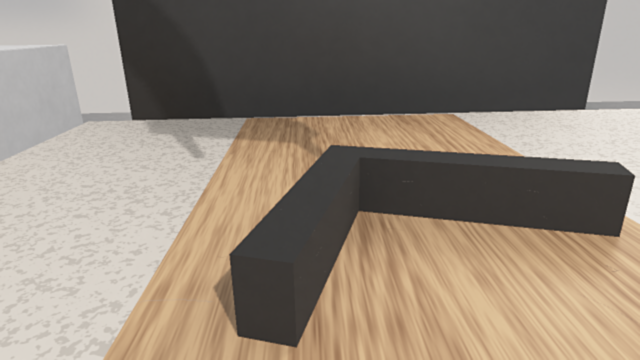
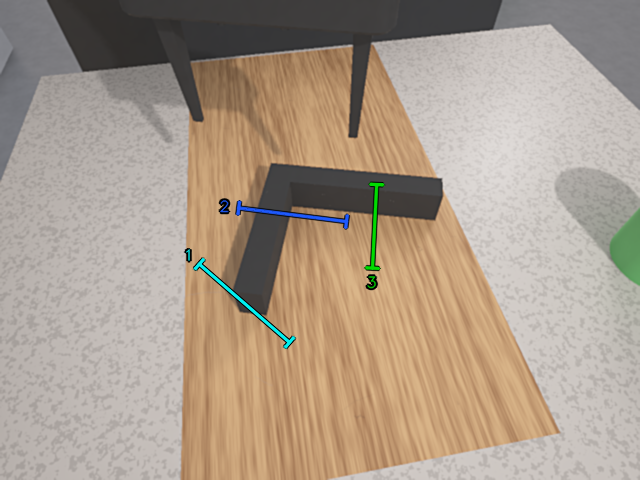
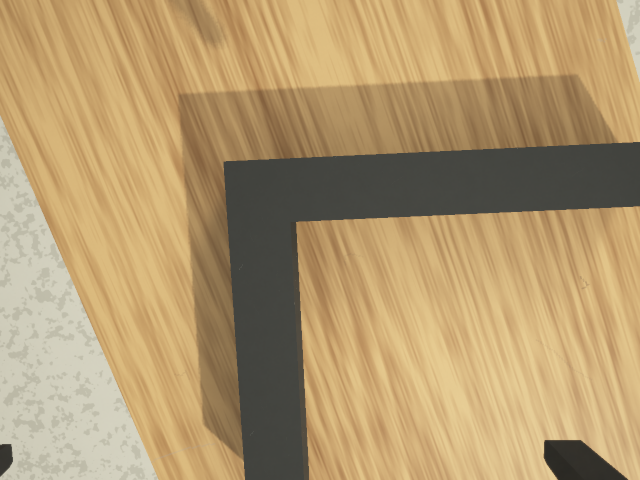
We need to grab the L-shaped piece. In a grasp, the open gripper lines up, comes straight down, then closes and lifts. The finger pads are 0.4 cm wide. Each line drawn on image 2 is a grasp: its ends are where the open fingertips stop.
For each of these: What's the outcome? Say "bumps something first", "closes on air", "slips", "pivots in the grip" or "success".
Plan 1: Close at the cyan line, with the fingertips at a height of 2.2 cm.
slips
